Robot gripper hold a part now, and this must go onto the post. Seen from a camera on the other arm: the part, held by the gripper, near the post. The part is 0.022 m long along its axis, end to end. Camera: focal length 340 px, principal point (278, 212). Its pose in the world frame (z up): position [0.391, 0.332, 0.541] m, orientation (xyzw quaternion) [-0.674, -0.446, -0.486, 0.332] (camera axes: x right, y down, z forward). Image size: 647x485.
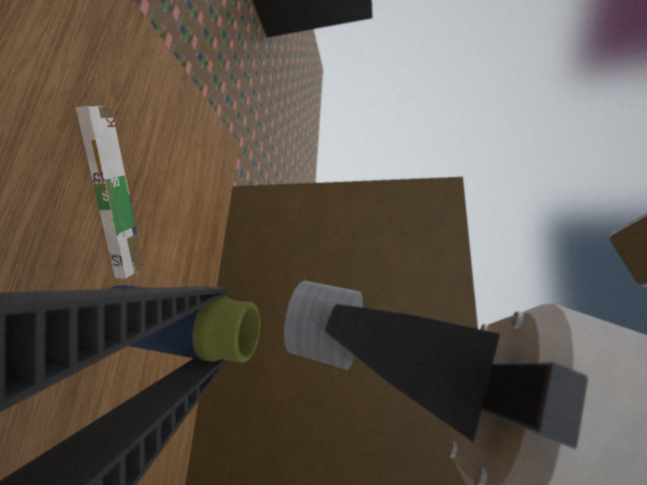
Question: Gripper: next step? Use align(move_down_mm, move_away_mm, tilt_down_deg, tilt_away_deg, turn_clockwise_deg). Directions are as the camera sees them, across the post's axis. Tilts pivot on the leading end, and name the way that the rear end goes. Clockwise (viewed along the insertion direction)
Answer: align(8.7, -0.5, -7, 3, 0)
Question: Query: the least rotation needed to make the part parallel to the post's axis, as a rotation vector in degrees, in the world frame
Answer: [-7, -3, 0]
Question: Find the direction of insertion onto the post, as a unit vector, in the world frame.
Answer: [0.00, 0.05, -1.00]
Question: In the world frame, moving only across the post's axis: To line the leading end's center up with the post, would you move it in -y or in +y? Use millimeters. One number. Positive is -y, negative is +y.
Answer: +6.2
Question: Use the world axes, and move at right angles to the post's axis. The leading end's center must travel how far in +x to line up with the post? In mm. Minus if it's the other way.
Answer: +6.1
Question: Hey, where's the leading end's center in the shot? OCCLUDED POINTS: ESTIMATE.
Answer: (298, 315)
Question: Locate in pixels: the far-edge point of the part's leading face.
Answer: (309, 318)
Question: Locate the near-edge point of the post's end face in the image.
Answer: (237, 331)
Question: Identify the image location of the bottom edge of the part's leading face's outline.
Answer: (290, 352)
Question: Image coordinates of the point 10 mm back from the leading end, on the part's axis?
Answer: (322, 321)
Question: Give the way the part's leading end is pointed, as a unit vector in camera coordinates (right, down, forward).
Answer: [-0.89, -0.10, 0.44]
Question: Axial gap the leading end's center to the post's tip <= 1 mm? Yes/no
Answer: No
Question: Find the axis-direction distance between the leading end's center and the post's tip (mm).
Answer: 20.2 mm
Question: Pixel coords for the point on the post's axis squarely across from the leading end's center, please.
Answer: (296, 338)
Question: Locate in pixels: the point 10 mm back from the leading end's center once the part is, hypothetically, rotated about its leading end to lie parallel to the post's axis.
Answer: (323, 318)
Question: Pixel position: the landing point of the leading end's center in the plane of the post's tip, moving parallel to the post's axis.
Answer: (252, 310)
